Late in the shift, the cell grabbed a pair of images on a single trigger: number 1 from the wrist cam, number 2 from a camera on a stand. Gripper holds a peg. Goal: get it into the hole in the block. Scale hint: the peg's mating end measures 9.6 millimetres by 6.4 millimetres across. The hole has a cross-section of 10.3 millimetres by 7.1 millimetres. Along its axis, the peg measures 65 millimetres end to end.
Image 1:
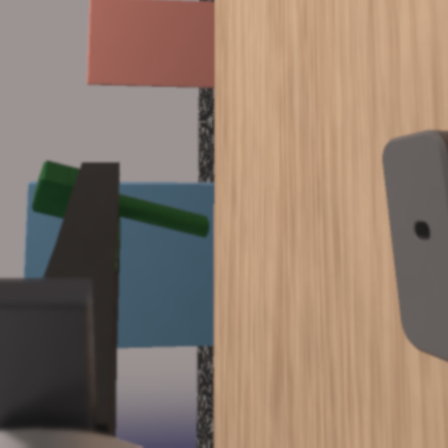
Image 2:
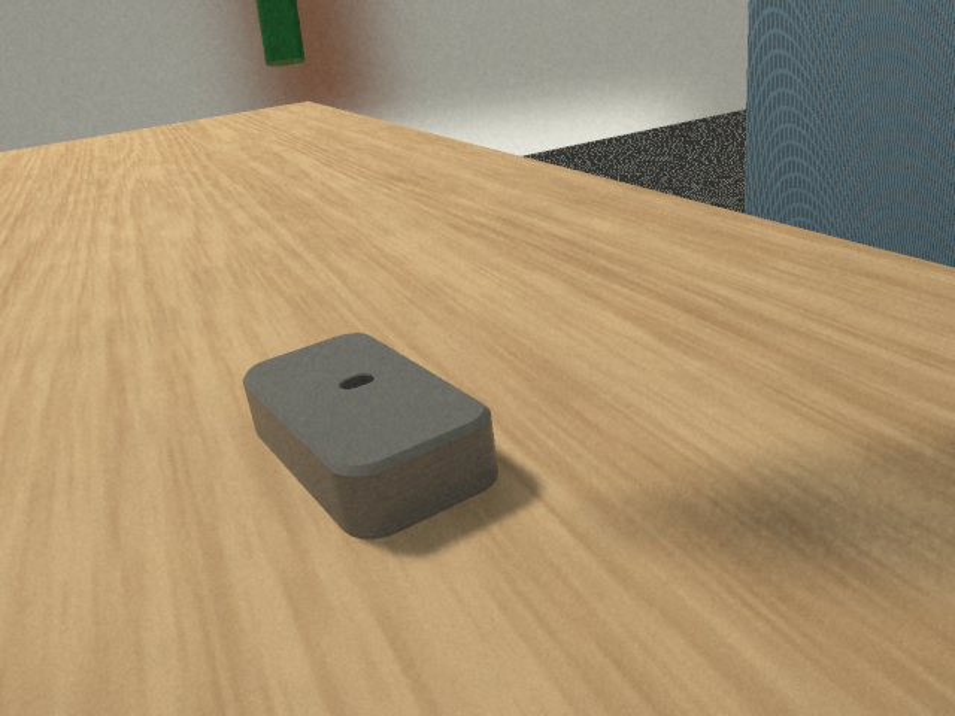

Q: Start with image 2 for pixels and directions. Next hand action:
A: Tilt the peg's tail end 3.0° left and 15.1° towards the camera, pivoting on its leading end. Roll it 33.9° counterclockwise, as seen from its tail end. Move the peg 1.7 mm right and 1.3 mm towards the camera. Then push it straight in.
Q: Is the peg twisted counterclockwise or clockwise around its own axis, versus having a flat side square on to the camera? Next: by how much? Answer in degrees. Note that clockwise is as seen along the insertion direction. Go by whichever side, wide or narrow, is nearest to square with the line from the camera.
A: clockwise, 13.8°
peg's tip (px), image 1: [205, 226]
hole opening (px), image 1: [421, 230]
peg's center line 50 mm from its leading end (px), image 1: [78, 194]
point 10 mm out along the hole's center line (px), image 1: [397, 230]
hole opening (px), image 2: [357, 380]
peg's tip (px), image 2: [285, 62]
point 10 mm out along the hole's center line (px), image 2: [350, 349]
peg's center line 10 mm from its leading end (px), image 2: [279, 19]
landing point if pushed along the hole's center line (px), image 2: [350, 380]
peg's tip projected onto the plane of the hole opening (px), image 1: [419, 226]
